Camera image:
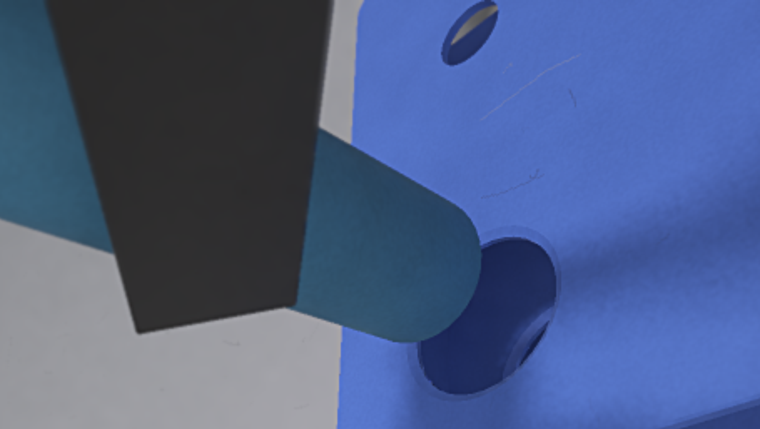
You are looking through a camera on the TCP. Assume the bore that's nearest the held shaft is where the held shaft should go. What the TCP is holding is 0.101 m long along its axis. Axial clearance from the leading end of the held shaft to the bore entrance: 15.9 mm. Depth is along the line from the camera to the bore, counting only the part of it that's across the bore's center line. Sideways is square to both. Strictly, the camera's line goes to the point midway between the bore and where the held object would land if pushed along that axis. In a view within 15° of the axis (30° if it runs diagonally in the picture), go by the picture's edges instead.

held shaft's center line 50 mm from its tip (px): (188, 172)
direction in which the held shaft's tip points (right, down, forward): [0.67, 0.12, 0.73]
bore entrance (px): (478, 312)
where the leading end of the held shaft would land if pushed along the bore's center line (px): (477, 310)
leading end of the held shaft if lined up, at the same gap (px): (413, 272)

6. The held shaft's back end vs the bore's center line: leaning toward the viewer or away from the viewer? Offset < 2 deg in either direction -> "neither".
toward

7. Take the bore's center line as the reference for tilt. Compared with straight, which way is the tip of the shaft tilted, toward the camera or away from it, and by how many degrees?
Away from the camera, 19°

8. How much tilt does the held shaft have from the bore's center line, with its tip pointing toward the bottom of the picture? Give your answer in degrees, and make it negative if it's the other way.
-5

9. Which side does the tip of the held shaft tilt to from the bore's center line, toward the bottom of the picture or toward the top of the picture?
up

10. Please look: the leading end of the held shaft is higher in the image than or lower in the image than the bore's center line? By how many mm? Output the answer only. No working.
higher, 0.3 mm
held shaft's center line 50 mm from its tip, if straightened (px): (150, 105)
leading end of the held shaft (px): (413, 269)
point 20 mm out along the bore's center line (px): (395, 261)
